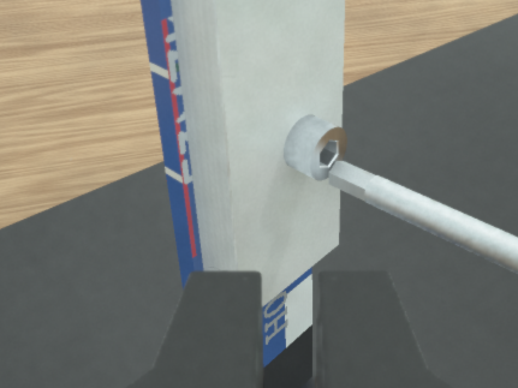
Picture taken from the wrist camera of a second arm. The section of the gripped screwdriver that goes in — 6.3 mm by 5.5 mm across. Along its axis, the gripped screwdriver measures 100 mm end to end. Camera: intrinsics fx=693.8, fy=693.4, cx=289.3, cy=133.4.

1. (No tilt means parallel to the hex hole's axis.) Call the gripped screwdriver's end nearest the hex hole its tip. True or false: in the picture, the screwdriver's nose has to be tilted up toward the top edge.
True

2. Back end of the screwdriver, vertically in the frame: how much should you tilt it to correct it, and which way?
1.7°, down

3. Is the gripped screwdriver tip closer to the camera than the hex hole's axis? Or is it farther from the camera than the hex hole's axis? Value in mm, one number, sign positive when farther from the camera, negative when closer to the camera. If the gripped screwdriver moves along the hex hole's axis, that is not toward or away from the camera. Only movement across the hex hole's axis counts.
5.2
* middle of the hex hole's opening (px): [329, 154]
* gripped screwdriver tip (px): [334, 171]
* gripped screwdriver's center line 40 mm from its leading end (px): [503, 249]
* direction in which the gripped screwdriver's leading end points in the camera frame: [-0.77, -0.34, 0.54]
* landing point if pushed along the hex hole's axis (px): [334, 171]
